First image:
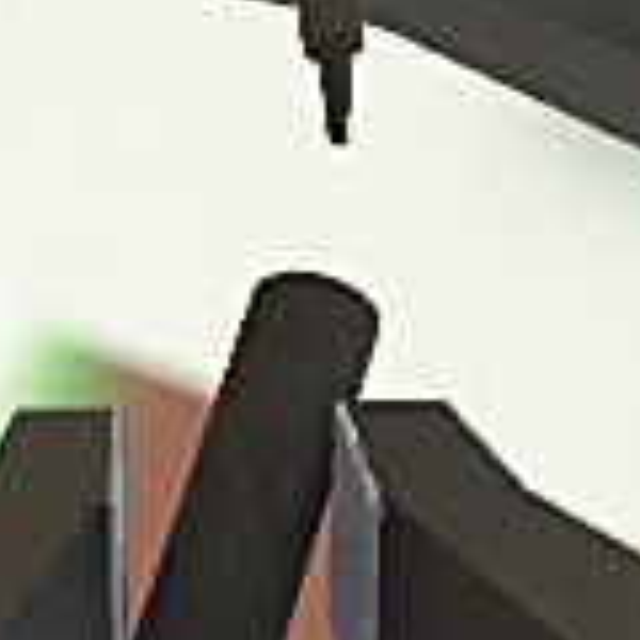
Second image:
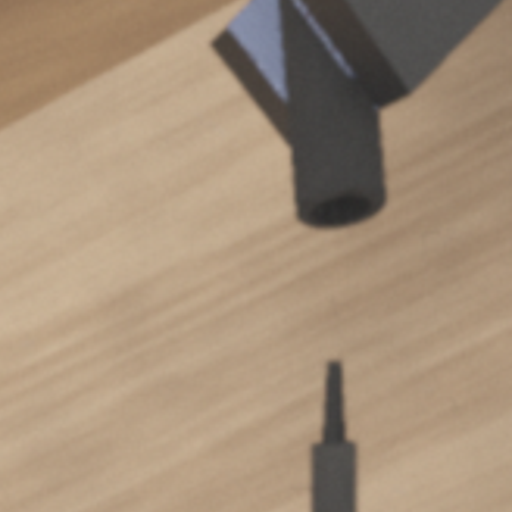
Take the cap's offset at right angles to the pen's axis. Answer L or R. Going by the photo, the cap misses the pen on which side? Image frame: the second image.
R

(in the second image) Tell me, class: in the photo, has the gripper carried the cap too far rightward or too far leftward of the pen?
It has carried it too far rightward.

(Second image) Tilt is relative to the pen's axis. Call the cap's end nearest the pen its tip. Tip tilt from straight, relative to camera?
18° toward the camera.

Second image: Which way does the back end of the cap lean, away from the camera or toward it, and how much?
Away from the camera, 18 degrees.

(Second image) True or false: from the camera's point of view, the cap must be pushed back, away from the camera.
False

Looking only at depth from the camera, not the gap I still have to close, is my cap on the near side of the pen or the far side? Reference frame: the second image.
It's on the far side.

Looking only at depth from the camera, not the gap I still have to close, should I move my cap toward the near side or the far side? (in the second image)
Toward the near side.

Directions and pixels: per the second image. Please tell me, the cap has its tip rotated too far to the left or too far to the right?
Too far to the right.
